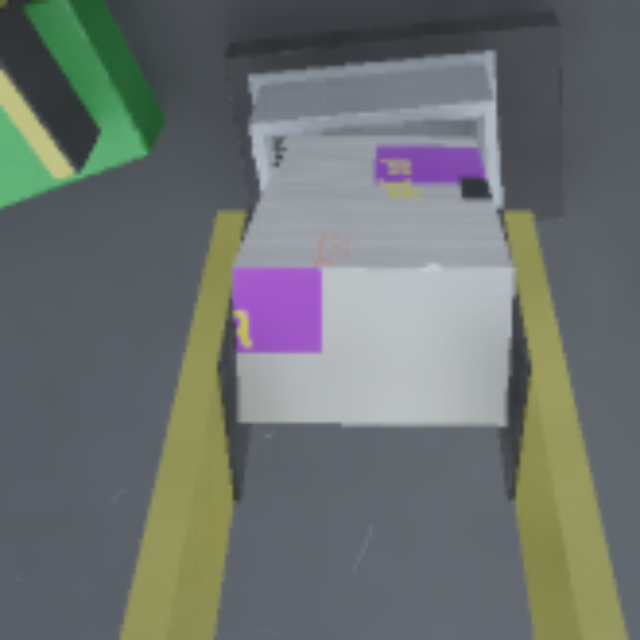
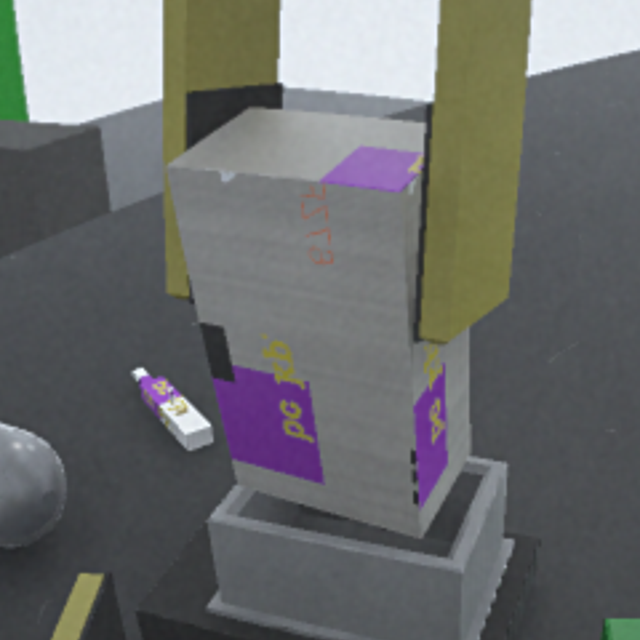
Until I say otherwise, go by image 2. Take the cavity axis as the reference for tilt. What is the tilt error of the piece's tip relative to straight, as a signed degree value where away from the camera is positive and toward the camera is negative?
+9°
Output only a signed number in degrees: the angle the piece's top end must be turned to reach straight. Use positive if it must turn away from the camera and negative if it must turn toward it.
9
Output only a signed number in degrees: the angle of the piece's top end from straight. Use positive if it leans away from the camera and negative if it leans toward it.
-9
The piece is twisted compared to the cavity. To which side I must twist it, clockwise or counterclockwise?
Counterclockwise
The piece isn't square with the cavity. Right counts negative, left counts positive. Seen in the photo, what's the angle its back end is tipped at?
3°
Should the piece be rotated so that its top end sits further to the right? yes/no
yes
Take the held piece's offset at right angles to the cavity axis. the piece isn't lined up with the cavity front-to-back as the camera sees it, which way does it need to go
back, away from the camera
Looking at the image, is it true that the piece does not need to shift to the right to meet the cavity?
No
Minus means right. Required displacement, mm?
-1.2 mm
